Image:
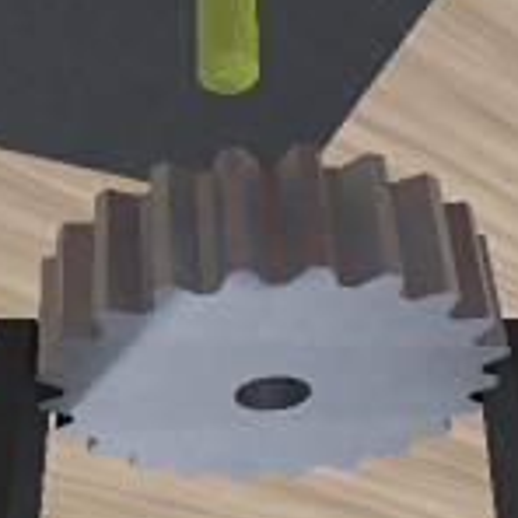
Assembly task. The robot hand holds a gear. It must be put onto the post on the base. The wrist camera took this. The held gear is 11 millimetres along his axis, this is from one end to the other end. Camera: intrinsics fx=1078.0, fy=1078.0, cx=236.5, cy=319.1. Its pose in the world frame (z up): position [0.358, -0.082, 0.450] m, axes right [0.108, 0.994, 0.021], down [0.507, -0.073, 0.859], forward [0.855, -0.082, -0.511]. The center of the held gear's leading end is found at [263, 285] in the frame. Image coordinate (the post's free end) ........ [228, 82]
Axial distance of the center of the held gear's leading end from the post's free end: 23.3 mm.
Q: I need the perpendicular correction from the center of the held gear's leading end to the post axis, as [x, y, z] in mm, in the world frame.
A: [-2.4, -2.6, 0.0]
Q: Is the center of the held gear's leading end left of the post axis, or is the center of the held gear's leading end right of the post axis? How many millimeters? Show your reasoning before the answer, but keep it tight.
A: Leading end at [263, 285], post at [228, 82]
Gap along the axis ≈ 23.3 mm
Pushed straight on, it lands at [256, 95]
Its miss has a component of 27.6 px right
Scale that way ≈ 9.75 px/mm
Offset = 27.6 / 9.75 = 2.8 mm
Answer: 2.8 mm right
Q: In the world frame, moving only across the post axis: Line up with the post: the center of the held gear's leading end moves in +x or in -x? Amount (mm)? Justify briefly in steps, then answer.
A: Move right ≈ -2.8 mm, along [0.08, 1.00, 0.00]
Move away from the camera ≈ -2.1 mm, along [1.00, -0.08, 0.00]
x: -2.8 × 0.08 + -2.1 × 1.0 = -2.3 mm
Answer: 2.3 mm -x
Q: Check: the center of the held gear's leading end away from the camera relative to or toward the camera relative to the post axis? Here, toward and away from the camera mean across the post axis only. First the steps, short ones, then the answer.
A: Leading end at [263, 285], post at [228, 82]
Gap along the axis ≈ 23.3 mm
Pushed straight on, it lands at [256, 95]
Its miss has a component of 14.5 px away from the camera
Scale that way ≈ 6.78 px/mm
Offset = 14.5 / 6.78 = 2.1 mm
Answer: Away
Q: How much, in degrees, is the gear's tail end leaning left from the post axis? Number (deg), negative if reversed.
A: -2
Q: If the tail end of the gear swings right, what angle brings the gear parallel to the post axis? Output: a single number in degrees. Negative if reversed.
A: -2
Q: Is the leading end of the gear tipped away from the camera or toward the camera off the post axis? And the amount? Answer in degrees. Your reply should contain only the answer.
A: 1 deg toward
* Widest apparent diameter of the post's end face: 36 px
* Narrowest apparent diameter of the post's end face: 25 px
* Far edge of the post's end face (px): [228, 94]
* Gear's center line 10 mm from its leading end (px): [272, 381]
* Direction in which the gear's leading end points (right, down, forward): [-0.06, -0.86, 0.50]
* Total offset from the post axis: 3.5 mm
